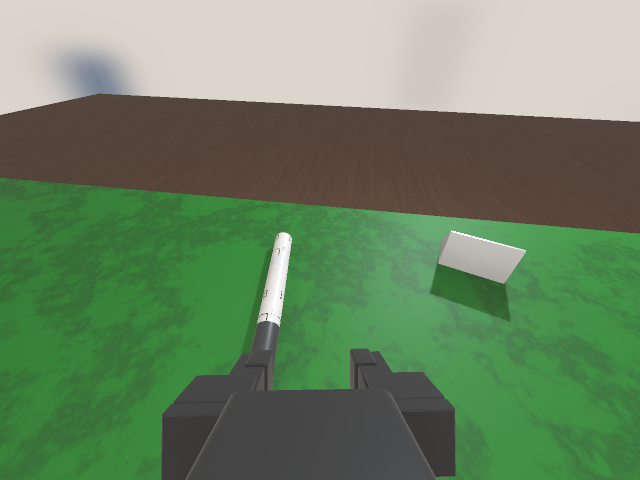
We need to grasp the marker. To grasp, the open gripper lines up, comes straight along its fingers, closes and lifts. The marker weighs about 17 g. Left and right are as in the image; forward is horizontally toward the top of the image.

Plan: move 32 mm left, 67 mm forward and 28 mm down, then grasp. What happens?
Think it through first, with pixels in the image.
Open fingertips: [246, 296] and [296, 295]
Their height above the table: 11 mm
Way in: clear.
The fingers overlap it by 17 mm from their tips.
Width at the pads: 15 mm
Once gripped, the pads press on it head-on.
Weight: about 17 g
Center of mass: [273, 294]
The pads can hold that.
Answer: It's held firmly, and lifts cleanly.
